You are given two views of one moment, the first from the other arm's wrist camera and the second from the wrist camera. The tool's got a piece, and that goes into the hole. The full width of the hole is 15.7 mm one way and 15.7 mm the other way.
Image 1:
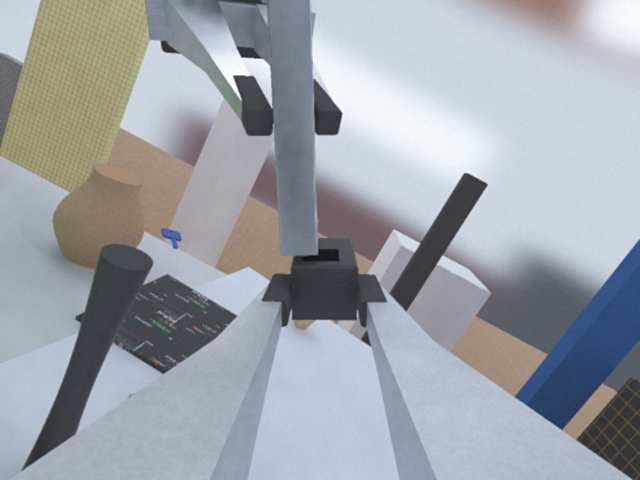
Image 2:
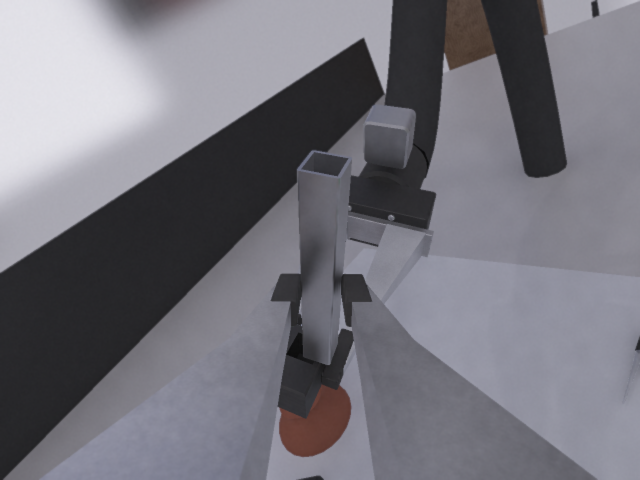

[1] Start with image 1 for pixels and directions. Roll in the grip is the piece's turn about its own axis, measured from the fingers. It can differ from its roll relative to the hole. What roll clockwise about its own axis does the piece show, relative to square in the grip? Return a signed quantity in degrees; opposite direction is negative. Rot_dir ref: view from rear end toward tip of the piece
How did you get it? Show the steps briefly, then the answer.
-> Across its tip, its midline runs from (281, 250) to (317, 249)
Square in the fingers, that would run from (282, 252) to (316, 247)
So it's rolled about 19° clockwise
=> 19

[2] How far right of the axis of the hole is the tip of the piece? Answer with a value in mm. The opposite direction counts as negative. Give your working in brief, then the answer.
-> Tip at (299, 250), hole at (320, 254)
Gap along the axis ≈ 2.3 mm
Pushed straight in, it lands at (299, 255)
Its miss has a component of 20.9 px left
Scale that way ≈ 2.39 px/mm
Offset = 20.9 / 2.39 = 8.7 mm
=> -8.7

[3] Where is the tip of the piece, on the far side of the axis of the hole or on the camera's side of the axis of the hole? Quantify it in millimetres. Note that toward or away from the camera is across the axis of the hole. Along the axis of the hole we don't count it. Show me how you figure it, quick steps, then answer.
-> Image 1: tip at (299, 250), hole at (320, 254)
Image 2: tip at (320, 349), hole at (305, 347)
Let g be the gap along the axis, d the offset away from image 1's camera, and s the offset to the right in image 1
s ≈ -8.7 mm
In image 1 it looks 1.9 mm out along the axis: 0.94 g + 0.33 d + 0.01 s = 1.9
In image 2 it looks -1.2 mm out along the axis: 0.57 g - 0.75 d + 0.34 s = -1.2
Solving: g = 2.3 mm, d = -0.6 mm
=> Camera's side, 0.6 mm

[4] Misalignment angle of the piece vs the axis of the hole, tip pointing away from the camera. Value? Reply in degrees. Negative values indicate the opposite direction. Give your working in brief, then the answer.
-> If it were straight, the piece would be seen about 71° from end-on
It's seen about 73° from end-on
Its rear end leans 73 - 71 = 2° away from the camera, so its tip points towards the camera
=> -2

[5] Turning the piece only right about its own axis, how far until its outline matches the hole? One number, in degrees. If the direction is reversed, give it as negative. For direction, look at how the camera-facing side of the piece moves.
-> -3

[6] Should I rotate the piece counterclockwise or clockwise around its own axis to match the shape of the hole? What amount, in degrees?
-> Clockwise, 3 degrees
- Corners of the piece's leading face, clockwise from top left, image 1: (282, 245), (316, 244), (318, 254), (280, 256)
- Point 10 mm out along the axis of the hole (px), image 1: (320, 231)
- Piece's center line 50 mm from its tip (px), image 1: (294, 124)
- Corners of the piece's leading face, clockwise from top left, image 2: (312, 334), (338, 342), (329, 365), (302, 356)
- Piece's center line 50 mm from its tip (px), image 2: (322, 286)
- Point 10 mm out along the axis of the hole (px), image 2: (304, 336)
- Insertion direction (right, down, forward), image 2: [0.00, 0.78, 0.63]
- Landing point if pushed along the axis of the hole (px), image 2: (320, 351)

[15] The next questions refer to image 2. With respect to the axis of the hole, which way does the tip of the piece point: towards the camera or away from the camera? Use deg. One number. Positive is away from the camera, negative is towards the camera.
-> 2
